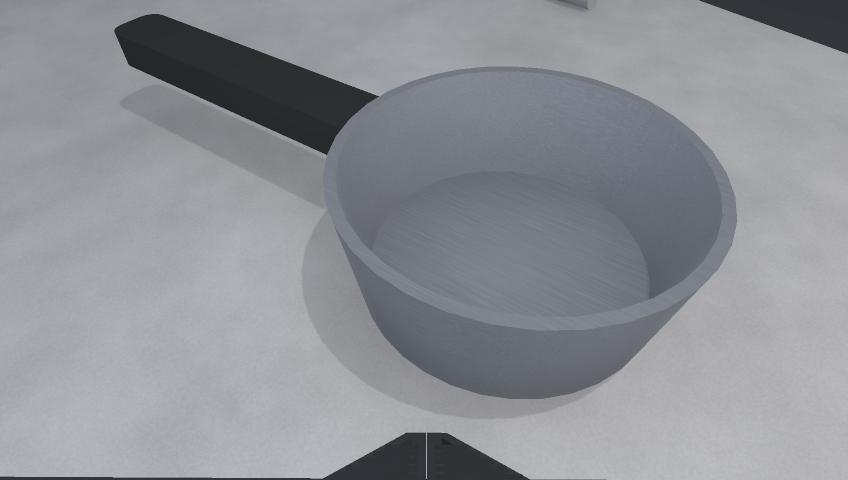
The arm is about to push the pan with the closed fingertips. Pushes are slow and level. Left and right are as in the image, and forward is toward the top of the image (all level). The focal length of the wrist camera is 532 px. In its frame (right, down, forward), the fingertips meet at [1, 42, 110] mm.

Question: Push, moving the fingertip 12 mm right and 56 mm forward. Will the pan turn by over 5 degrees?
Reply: No

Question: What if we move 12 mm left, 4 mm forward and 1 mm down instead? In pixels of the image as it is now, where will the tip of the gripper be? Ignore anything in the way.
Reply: [369, 426]
